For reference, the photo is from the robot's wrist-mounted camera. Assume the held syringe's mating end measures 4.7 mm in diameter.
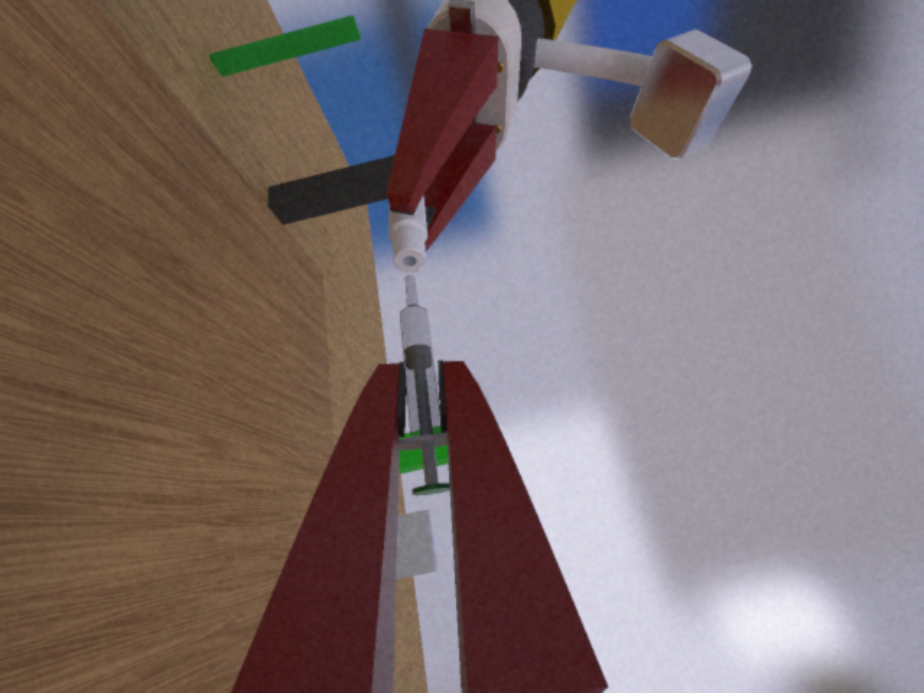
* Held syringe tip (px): (409, 277)
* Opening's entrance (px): (409, 261)
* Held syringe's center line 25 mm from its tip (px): (415, 332)
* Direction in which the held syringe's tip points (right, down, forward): [-0.14, -0.89, 0.43]
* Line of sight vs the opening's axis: 44°
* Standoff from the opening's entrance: 12 mm
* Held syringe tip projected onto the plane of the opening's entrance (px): (408, 256)
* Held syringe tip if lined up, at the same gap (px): (410, 282)
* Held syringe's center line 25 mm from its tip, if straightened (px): (412, 328)
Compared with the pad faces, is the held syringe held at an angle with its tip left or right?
Left
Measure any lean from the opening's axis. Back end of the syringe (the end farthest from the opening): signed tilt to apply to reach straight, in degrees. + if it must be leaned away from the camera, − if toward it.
-8°
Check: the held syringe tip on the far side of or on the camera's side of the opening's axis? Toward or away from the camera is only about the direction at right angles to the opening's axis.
Camera's side
